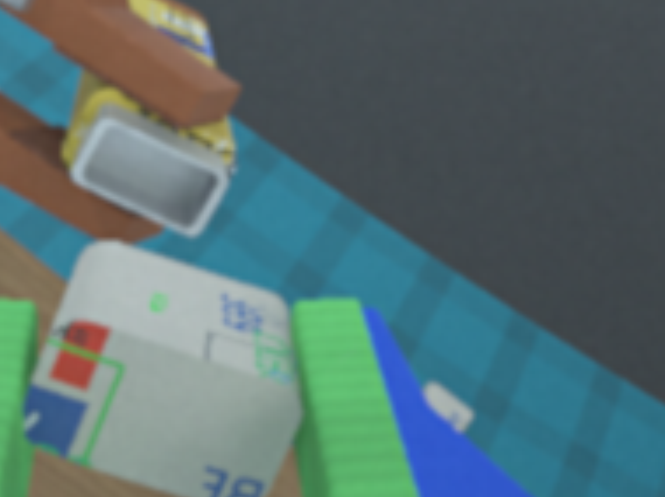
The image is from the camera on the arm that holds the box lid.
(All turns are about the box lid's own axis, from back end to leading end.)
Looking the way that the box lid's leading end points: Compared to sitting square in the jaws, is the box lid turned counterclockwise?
no
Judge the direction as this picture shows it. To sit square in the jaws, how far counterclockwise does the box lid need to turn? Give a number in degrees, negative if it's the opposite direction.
20
